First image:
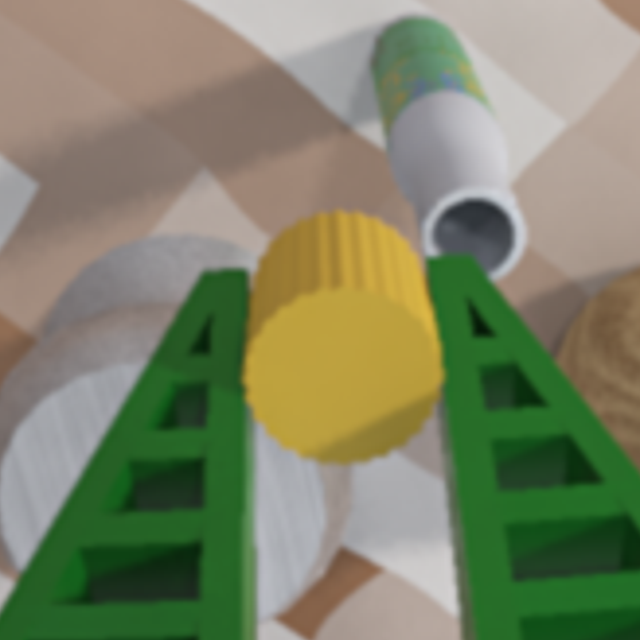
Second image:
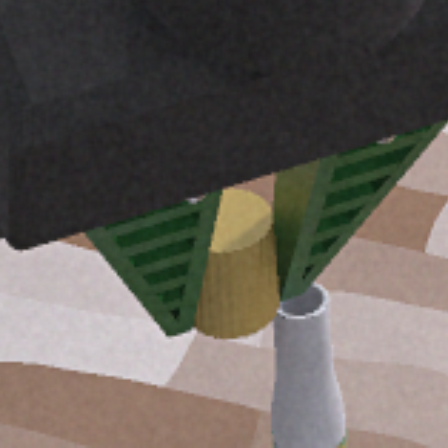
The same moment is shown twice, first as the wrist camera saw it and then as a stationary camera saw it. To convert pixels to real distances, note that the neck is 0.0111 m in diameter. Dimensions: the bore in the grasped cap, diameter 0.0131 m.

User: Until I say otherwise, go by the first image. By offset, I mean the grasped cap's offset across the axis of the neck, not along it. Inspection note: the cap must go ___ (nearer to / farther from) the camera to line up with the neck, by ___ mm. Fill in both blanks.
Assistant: Nearer to, 0.9 mm

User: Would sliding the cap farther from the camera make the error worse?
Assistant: Yes

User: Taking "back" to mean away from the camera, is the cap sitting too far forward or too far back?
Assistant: too far back

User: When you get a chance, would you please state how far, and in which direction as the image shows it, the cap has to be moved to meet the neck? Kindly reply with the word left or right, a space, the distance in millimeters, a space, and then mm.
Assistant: right 14.8 mm

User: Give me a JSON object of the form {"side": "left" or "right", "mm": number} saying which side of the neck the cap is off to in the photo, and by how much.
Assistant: {"side": "left", "mm": 14.8}

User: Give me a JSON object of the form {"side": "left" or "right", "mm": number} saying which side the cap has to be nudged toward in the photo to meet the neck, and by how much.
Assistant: {"side": "right", "mm": 14.8}
